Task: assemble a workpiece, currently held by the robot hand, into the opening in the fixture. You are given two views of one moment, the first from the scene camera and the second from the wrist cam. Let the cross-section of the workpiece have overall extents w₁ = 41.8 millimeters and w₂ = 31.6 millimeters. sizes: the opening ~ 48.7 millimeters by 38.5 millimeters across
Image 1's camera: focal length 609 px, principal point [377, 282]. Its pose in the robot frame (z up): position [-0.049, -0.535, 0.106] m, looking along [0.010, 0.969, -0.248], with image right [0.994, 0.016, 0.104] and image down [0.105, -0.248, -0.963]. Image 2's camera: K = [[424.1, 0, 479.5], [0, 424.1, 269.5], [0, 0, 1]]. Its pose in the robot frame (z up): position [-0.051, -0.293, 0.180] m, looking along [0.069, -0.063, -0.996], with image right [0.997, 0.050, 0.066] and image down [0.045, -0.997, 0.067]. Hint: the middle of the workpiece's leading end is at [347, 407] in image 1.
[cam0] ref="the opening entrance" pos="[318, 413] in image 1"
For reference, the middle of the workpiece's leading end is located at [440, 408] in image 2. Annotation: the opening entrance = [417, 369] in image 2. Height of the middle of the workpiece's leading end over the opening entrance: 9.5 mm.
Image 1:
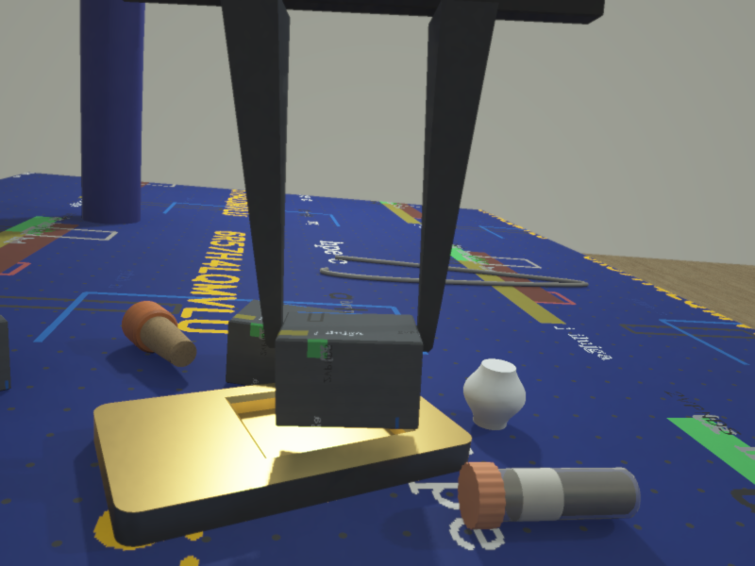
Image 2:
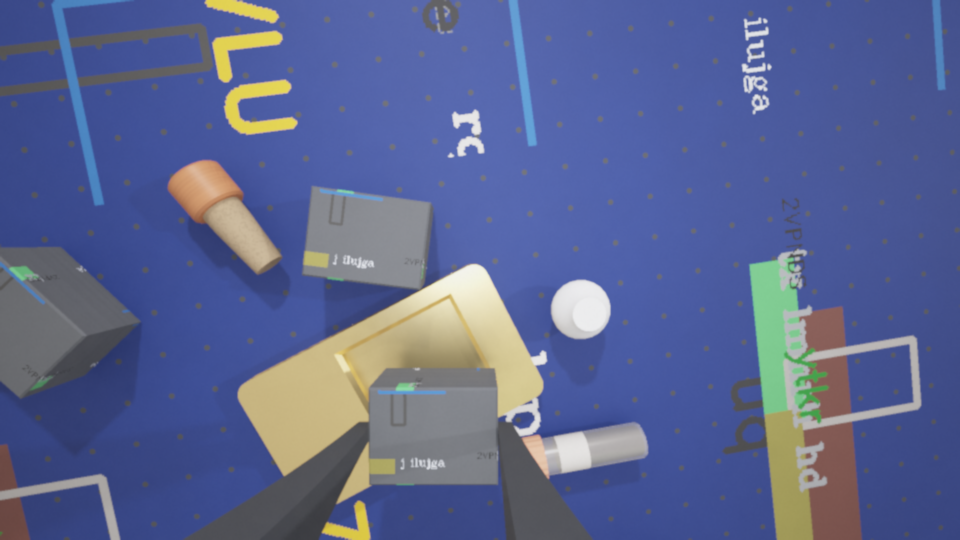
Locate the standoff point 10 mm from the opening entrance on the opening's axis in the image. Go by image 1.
[320, 386]
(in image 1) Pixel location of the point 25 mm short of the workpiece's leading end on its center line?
[350, 331]
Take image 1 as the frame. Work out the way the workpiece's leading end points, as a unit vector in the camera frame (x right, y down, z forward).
[-0.04, 0.98, 0.20]
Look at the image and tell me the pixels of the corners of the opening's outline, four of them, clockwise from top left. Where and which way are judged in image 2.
[340, 356], [448, 299], [492, 381], [386, 438]
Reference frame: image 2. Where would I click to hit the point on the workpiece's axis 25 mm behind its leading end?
[433, 434]
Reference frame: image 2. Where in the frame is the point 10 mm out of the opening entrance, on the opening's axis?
[415, 377]
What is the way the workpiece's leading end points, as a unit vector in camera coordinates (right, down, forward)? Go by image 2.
[0.00, -0.02, 1.00]
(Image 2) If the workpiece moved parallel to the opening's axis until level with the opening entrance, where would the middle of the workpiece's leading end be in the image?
[441, 399]
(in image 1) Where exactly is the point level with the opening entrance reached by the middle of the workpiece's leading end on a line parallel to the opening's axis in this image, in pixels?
[345, 434]
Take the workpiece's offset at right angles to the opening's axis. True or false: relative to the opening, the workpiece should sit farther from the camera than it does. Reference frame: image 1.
True
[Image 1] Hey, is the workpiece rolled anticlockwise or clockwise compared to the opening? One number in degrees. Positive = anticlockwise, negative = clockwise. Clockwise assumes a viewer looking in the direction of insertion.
-28
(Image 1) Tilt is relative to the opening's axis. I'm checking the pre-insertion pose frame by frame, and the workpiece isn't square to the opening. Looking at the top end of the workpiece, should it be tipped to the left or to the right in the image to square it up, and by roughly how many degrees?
To the right, about 4°
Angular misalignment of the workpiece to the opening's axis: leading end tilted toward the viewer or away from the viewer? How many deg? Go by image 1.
Toward, 3°
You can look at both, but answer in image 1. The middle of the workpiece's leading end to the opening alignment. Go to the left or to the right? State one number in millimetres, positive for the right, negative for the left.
-9
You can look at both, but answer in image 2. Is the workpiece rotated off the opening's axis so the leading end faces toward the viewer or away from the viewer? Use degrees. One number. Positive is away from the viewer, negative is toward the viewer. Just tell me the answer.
2
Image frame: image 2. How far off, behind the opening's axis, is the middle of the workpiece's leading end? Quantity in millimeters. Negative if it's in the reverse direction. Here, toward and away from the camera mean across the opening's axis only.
11
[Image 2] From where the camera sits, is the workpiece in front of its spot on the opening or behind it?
behind
